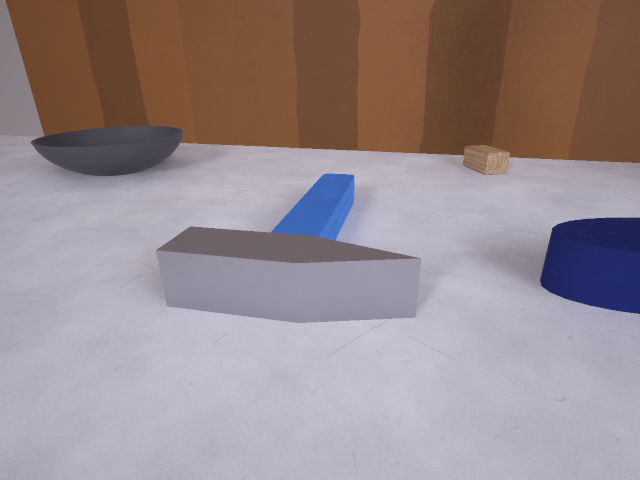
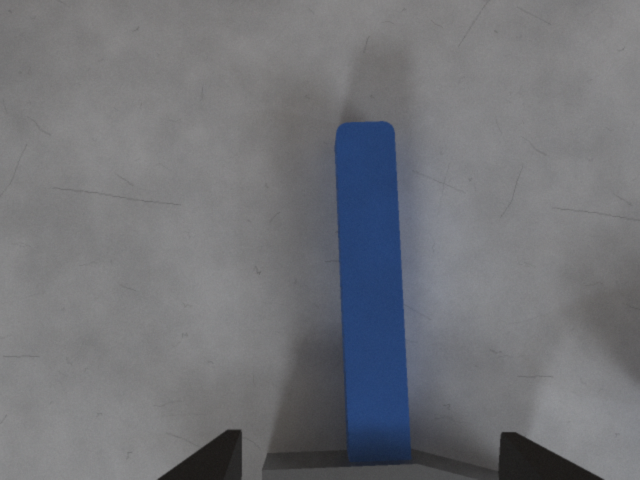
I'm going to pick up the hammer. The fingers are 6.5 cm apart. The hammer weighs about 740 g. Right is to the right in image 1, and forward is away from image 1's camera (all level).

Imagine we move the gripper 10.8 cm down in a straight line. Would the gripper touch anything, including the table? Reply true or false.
false
